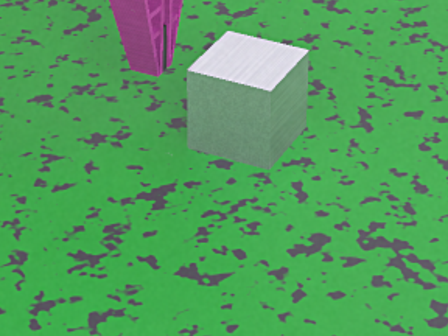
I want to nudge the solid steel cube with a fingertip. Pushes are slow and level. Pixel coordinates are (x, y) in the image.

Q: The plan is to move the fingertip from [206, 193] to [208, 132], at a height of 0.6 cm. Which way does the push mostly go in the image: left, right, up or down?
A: up

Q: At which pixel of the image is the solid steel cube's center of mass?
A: [248, 99]

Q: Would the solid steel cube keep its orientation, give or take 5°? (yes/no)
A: no
